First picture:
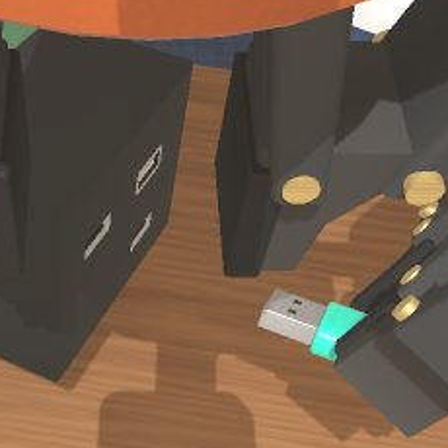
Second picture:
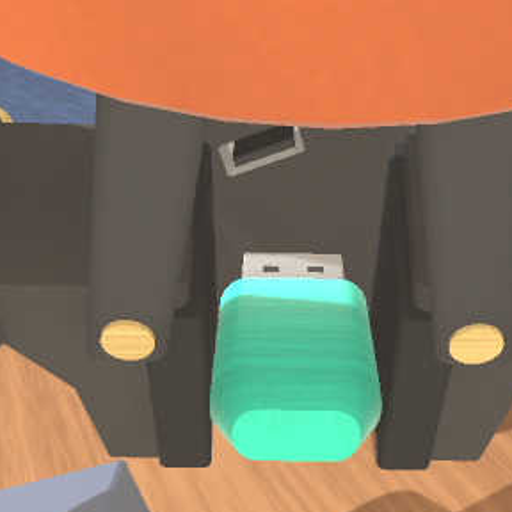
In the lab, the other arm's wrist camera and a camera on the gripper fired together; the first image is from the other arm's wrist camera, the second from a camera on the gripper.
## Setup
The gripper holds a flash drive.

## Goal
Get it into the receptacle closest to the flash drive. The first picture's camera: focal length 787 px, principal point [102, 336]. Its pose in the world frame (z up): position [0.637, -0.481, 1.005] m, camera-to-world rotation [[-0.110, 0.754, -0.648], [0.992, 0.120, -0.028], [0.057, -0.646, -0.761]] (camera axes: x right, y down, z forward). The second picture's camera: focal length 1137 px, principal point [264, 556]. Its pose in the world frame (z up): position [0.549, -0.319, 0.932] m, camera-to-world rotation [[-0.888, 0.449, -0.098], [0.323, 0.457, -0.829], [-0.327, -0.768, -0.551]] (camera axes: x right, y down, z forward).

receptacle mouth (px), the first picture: [97, 236]
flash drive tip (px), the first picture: [266, 306]
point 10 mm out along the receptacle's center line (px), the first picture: [138, 251]
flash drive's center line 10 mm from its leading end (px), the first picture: [310, 322]
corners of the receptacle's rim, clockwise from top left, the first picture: [110, 212], [109, 228], [84, 260], [85, 244]
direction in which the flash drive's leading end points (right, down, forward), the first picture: [-0.89, -0.36, 0.27]
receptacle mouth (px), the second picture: [261, 148]
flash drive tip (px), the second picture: [292, 270]
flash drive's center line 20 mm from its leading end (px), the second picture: [293, 335]
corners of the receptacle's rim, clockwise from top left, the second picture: [217, 146], [295, 119], [305, 150], [228, 177]
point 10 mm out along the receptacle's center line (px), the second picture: [260, 169]
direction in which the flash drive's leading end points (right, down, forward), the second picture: [0.01, -0.57, 0.82]
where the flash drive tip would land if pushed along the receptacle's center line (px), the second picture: [288, 170]
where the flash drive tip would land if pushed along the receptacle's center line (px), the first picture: [102, 242]
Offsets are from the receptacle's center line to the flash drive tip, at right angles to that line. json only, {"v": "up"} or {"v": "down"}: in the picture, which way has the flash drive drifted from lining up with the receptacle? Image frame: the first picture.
{"v": "down"}
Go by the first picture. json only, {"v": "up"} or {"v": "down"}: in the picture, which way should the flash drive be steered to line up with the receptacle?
{"v": "up"}
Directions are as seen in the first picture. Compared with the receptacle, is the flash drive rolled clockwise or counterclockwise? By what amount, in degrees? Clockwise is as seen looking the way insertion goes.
20° clockwise
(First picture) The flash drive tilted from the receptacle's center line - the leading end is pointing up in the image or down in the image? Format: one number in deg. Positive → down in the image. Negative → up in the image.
1
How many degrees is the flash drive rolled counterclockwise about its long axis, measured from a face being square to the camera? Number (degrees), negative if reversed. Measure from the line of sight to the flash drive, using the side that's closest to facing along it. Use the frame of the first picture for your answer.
26
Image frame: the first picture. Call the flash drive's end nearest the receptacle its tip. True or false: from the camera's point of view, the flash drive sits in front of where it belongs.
False
